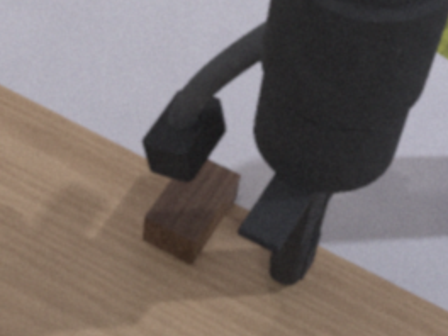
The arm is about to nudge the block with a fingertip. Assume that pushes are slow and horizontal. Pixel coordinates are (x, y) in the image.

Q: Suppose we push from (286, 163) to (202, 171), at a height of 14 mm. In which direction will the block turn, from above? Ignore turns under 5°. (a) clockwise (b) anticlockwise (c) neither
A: b
